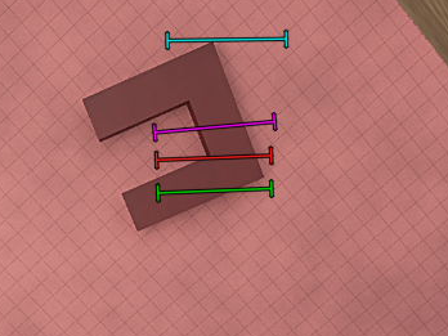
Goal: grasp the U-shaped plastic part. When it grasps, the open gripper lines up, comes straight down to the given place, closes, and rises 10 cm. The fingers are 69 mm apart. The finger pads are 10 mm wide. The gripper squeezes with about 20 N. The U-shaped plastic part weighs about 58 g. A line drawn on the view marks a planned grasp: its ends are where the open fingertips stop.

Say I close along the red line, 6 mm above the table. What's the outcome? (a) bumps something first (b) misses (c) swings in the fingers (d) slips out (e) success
e
